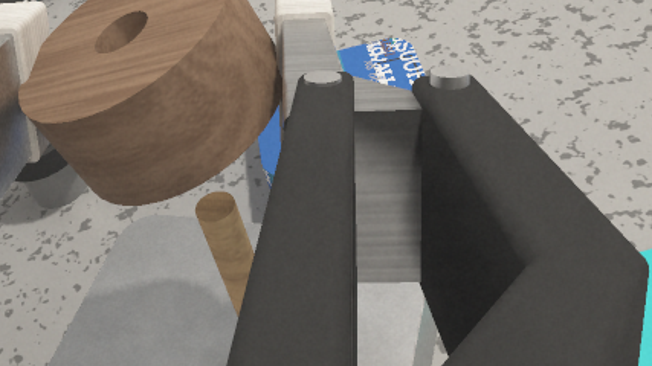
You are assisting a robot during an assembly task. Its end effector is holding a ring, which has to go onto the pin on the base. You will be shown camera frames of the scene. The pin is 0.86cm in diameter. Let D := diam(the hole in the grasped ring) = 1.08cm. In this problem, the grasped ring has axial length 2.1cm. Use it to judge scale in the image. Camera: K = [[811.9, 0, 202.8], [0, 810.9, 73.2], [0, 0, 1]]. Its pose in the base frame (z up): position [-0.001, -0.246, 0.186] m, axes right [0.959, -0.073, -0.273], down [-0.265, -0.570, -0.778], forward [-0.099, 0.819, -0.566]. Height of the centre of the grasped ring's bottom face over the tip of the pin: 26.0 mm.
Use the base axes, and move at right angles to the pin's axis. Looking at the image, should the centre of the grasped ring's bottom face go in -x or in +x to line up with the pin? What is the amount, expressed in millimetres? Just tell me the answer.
-x, 0.8 mm

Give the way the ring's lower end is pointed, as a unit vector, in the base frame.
[0.23, -0.03, -0.97]

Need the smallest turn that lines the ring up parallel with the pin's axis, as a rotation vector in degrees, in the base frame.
[2, 14, 0]

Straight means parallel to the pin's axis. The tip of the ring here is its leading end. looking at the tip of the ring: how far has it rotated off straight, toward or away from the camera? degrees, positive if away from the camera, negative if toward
-4°

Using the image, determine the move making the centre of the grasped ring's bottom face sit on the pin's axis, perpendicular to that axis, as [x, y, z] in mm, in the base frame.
[-0.8, 1.7, 0.0]

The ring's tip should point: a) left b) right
a

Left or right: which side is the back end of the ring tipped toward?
Left

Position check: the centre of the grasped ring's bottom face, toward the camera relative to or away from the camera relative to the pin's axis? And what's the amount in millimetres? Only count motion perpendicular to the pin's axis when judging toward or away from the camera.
toward, 1.8 mm
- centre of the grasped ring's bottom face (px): x=182, y=115
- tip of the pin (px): x=215, y=206
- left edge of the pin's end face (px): x=195, y=213
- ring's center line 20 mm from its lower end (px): x=124, y=36
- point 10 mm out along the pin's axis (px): x=201, y=171
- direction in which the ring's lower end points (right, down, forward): [0.49, 0.71, 0.50]
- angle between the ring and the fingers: 74 degrees
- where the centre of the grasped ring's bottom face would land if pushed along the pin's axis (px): x=219, y=211
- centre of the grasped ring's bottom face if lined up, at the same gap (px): x=178, y=111
